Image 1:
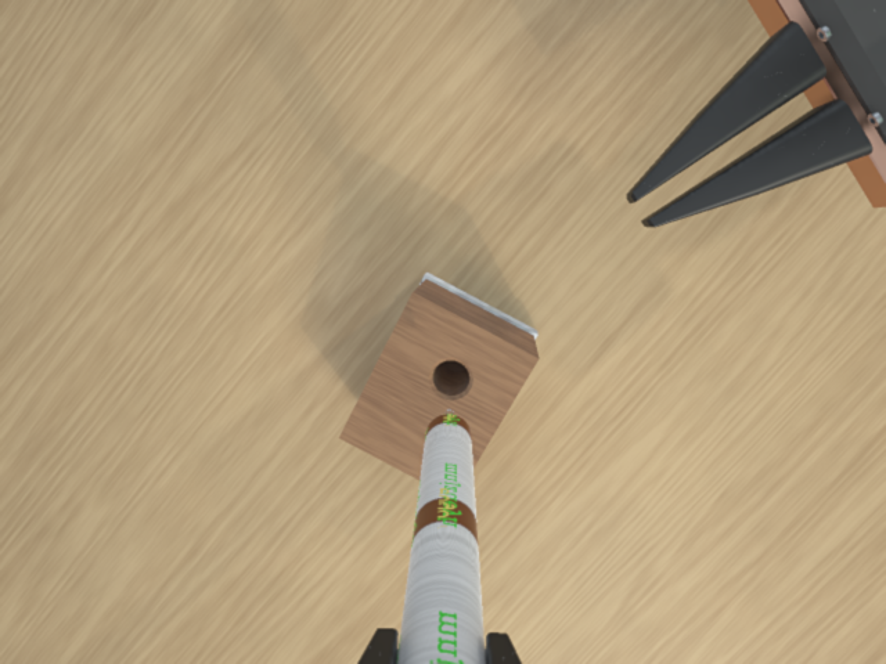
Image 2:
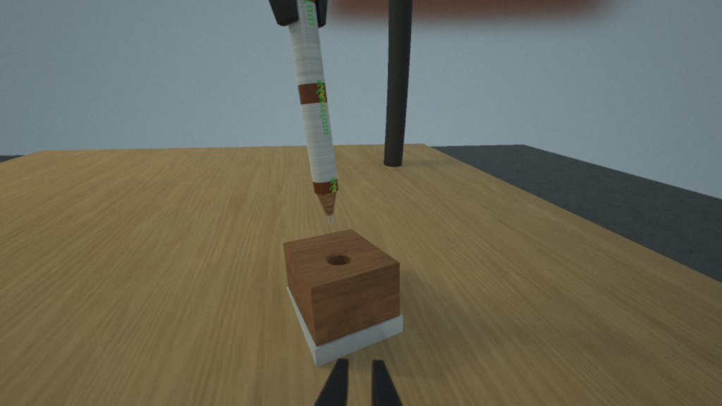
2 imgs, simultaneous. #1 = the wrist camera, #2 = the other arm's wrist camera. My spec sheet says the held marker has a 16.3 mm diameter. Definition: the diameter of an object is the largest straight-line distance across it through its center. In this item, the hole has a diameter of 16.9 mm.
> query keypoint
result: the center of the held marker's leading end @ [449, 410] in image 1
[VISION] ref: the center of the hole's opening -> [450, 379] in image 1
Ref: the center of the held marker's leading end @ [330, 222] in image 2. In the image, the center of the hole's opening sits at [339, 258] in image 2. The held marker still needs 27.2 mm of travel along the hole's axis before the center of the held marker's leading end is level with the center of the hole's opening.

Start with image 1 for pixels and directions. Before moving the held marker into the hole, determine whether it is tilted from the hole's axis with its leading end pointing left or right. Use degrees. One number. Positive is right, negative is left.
-5
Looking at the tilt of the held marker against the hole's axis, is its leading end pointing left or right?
Left
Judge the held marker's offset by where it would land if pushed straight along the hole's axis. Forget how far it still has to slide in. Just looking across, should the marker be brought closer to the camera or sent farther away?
closer
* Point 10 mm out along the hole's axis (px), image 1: [448, 386]
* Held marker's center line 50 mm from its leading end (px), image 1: [447, 472]
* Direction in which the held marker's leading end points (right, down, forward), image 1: [0.02, -0.24, 0.97]
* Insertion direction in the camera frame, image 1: [0.11, -0.24, 0.97]
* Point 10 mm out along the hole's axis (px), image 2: [338, 245]
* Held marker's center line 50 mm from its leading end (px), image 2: [320, 150]
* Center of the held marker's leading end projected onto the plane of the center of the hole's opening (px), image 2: [333, 258]
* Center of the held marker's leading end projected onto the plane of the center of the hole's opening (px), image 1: [455, 388]
